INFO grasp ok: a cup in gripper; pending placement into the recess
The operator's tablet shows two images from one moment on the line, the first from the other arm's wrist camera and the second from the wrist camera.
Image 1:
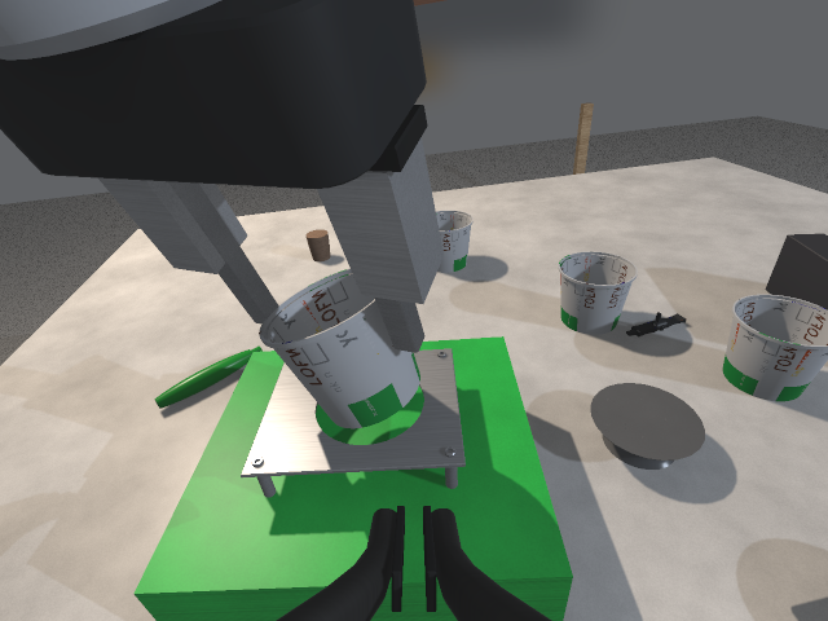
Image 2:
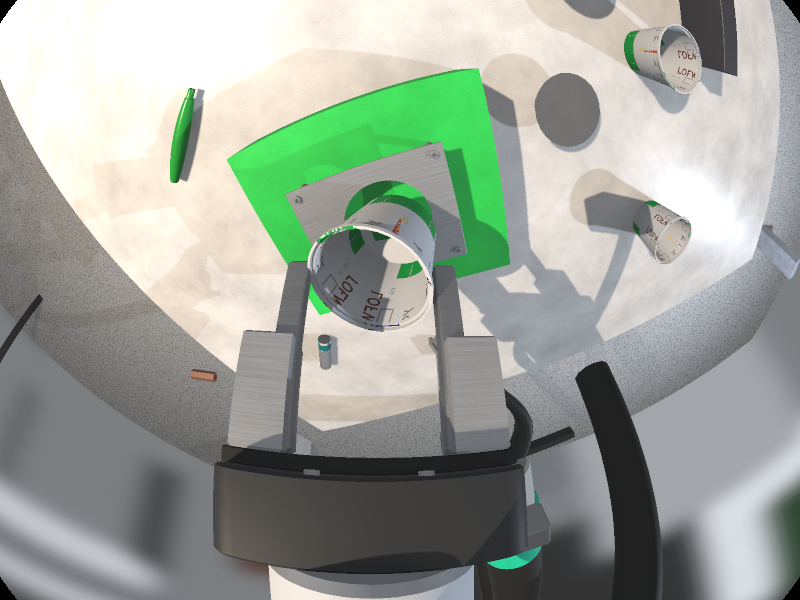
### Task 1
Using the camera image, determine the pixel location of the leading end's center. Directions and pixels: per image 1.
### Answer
[374, 391]
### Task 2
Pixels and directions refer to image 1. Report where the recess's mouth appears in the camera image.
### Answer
[369, 401]
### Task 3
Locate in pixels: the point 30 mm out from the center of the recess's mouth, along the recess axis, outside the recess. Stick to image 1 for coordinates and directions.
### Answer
[360, 349]
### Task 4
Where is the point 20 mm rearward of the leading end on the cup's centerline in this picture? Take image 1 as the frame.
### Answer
[355, 356]
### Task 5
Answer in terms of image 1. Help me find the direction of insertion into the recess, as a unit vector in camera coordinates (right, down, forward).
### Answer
[0.08, 0.84, 0.54]
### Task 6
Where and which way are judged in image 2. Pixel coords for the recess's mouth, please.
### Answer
[388, 221]
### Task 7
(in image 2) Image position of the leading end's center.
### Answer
[396, 231]
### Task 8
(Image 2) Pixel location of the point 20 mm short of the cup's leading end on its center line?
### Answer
[385, 250]
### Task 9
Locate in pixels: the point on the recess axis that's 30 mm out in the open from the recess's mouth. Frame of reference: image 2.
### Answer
[389, 249]
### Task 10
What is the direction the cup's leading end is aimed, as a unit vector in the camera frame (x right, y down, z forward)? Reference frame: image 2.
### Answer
[0.25, -0.65, 0.72]
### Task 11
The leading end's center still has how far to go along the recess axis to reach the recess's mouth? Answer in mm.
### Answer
8.6 mm
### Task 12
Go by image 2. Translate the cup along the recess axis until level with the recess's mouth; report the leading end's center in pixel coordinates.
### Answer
[395, 224]
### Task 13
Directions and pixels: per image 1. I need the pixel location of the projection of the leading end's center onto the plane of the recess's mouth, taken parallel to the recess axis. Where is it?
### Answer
[376, 405]
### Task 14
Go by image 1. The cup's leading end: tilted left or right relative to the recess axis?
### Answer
Right
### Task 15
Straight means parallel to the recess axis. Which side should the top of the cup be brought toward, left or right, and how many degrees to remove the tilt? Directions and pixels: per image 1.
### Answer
Right, 16°
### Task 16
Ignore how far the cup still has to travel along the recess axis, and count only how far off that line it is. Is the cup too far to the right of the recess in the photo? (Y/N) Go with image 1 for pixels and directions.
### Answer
Y
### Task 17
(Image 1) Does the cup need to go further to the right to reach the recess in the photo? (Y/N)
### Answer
N
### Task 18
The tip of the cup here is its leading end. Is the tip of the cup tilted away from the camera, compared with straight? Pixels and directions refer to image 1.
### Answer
No
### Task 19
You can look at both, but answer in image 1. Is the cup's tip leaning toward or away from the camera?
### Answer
It's leaning toward the camera.
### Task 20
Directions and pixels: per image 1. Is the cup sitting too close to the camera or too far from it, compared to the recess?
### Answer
Too close
